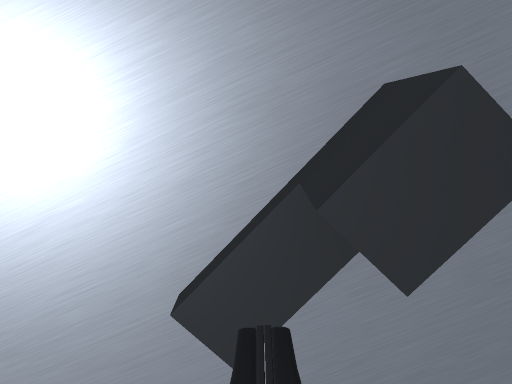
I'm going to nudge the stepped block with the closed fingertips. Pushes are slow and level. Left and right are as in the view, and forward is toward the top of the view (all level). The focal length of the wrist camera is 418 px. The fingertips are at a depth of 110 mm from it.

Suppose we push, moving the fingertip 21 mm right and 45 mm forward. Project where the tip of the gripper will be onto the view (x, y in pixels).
(351, 168)

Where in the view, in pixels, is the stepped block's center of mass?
(349, 205)

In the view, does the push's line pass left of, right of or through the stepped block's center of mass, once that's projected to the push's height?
Left of it

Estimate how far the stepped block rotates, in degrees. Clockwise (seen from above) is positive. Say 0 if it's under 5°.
16

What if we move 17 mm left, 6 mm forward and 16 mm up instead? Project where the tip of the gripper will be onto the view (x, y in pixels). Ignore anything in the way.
(189, 350)

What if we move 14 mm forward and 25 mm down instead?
(263, 257)
